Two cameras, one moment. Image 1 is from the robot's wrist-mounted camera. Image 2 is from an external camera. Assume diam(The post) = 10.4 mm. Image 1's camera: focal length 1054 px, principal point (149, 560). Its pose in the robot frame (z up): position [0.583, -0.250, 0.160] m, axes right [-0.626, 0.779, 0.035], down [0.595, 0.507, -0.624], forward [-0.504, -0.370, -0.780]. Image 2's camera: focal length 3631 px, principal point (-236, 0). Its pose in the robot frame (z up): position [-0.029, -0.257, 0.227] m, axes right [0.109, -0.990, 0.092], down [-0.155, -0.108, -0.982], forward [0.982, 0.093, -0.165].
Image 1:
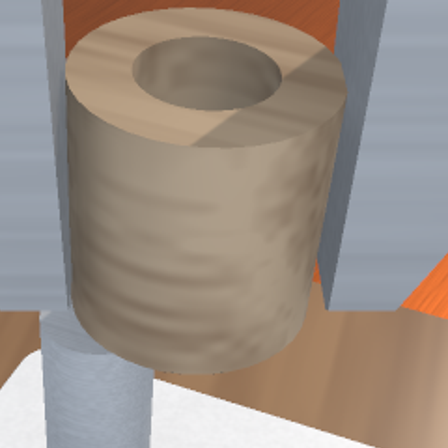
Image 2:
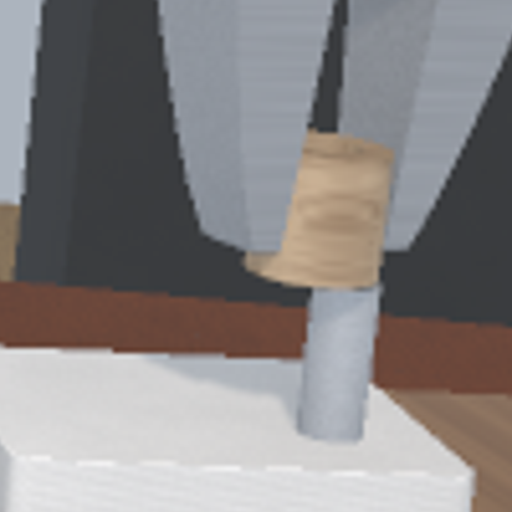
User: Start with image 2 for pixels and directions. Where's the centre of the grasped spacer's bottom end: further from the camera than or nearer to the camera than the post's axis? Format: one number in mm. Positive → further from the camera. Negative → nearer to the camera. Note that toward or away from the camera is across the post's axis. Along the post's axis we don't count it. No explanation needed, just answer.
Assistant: -6
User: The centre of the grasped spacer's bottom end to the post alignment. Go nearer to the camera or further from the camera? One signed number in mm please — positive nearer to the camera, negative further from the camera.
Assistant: -6
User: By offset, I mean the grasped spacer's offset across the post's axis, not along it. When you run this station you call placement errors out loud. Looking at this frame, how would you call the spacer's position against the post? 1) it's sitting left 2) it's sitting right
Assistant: 1
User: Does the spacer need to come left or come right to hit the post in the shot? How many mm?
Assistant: Right, 6 mm
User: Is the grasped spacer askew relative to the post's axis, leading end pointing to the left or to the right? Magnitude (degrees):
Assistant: 0°
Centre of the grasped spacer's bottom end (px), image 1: (188, 298)
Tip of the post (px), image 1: (98, 316)
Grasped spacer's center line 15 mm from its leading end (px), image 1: (201, 137)
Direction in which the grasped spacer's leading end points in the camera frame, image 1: [-0.04, 0.62, 0.78]
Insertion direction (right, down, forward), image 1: [-0.04, 0.62, 0.78]
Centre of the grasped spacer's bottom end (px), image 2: (310, 272)
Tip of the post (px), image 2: (347, 282)
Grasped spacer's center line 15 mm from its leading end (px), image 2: (322, 177)
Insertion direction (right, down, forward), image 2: [-0.09, 0.98, 0.17]
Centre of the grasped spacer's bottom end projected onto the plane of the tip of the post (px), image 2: (309, 285)
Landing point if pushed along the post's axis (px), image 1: (187, 317)
